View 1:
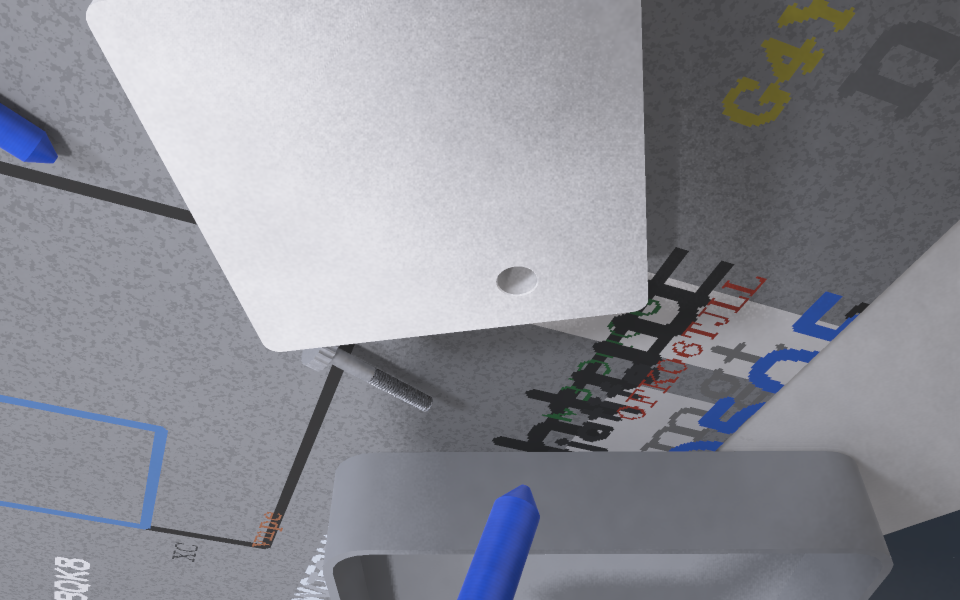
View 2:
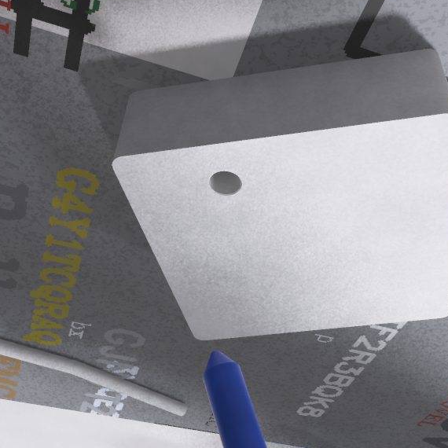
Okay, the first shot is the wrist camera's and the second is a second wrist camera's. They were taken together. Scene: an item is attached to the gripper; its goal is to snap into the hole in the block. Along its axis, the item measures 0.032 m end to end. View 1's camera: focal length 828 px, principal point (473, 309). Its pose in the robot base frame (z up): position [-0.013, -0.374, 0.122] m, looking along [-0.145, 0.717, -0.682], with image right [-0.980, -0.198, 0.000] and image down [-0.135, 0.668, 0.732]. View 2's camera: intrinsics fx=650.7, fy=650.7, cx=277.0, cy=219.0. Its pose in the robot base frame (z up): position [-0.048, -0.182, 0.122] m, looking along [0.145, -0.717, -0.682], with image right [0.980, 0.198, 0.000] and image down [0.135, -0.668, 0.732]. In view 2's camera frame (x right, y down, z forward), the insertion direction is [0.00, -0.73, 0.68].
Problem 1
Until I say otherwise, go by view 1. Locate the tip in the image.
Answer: (525, 488)
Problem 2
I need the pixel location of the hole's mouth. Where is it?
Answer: (517, 281)
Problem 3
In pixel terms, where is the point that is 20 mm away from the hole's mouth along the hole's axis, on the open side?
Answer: (522, 373)
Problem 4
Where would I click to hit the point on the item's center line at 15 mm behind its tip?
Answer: (490, 584)
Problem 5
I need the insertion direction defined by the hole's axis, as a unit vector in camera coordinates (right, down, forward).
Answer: [0.00, -0.73, 0.68]
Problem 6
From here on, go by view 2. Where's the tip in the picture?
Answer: (215, 353)
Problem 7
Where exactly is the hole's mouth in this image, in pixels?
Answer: (225, 183)
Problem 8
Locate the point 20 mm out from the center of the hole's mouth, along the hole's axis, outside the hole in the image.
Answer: (219, 256)
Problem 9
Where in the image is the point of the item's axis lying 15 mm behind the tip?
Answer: (241, 435)
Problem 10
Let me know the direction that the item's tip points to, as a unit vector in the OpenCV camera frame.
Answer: [-0.33, -0.74, 0.59]
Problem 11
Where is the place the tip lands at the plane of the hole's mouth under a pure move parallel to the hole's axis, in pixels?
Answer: (227, 186)
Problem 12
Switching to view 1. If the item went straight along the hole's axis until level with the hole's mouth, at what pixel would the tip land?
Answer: (514, 277)
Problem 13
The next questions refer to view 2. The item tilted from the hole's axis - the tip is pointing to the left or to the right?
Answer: left
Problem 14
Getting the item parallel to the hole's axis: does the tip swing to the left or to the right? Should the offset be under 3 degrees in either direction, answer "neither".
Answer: right
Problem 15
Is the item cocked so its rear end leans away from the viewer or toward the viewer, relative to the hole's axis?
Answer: away
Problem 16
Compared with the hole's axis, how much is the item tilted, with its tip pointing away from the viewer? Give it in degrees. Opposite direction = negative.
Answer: -1.8
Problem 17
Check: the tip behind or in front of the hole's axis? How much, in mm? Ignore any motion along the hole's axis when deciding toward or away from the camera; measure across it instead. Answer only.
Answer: behind, 0.9 mm
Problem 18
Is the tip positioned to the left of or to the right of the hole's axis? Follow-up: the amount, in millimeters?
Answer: right, 0.6 mm
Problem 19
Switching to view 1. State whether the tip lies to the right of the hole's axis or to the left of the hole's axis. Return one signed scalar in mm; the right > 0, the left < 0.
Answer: -0.4
